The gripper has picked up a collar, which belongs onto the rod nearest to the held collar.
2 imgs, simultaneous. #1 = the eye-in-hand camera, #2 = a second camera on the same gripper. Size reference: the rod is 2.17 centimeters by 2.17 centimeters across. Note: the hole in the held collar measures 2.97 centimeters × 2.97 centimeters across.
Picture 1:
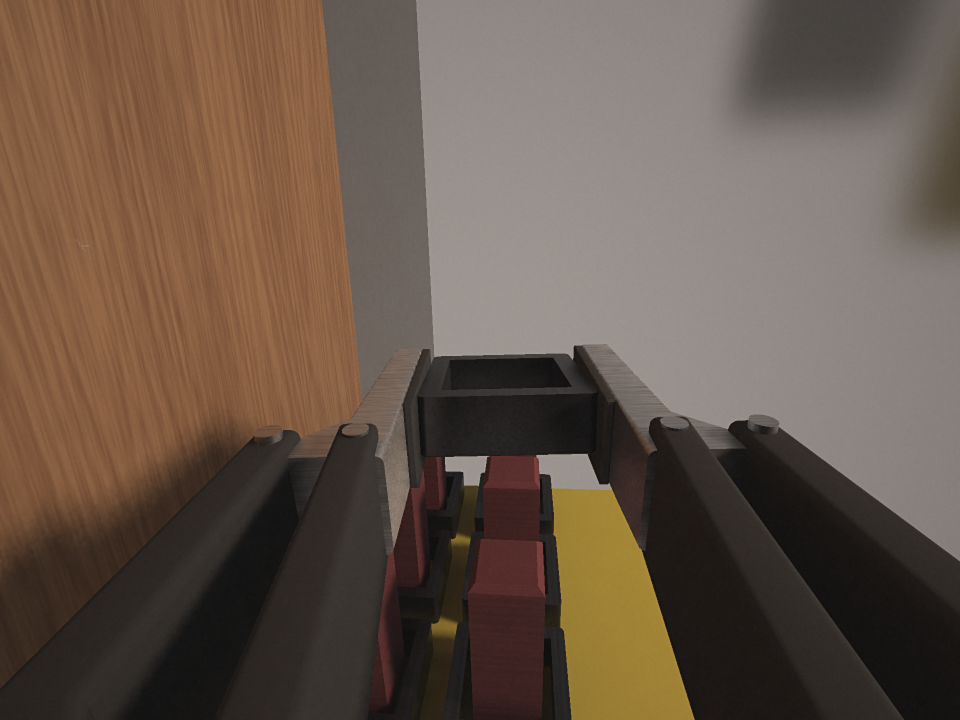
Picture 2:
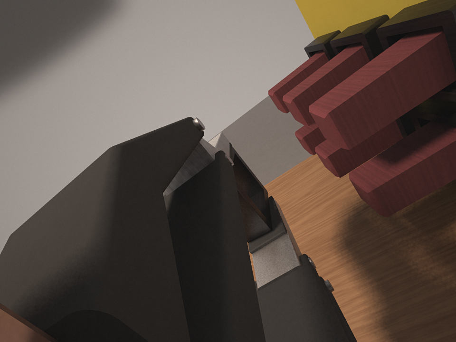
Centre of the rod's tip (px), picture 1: [507, 560]
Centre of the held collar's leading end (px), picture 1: [504, 423]
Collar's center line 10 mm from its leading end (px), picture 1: [503, 387]
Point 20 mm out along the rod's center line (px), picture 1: [507, 505]
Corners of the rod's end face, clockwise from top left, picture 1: [480, 538], [536, 541], [538, 585], [475, 582]
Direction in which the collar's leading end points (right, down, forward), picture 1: [0.03, 0.97, 0.23]
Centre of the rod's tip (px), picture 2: [324, 129]
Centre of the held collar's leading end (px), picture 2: [249, 183]
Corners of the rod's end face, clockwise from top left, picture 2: [309, 111], [324, 118], [341, 148], [324, 137]
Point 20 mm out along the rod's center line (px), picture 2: [290, 152]
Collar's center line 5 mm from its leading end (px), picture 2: [242, 187]
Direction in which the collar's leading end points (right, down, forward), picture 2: [0.79, -0.53, -0.32]
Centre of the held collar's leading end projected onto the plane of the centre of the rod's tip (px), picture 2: [325, 130]
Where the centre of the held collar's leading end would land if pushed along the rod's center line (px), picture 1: [505, 562]
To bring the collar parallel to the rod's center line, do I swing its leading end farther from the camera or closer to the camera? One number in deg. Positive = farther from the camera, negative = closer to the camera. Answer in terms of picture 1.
+7
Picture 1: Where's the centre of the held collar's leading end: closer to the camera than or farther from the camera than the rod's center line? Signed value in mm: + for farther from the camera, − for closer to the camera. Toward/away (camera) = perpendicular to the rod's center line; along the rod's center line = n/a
-0.7
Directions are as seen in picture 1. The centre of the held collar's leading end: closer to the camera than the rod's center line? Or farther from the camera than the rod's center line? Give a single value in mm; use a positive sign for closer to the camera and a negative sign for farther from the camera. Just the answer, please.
+0.7
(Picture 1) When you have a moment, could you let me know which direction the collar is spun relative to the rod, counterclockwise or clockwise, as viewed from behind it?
Counterclockwise
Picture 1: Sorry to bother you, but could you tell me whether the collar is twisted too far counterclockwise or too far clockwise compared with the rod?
Counterclockwise
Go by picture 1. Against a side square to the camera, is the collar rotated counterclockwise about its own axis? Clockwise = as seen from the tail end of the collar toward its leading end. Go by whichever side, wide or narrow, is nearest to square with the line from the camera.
Yes
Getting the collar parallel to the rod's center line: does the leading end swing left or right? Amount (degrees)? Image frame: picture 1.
0°
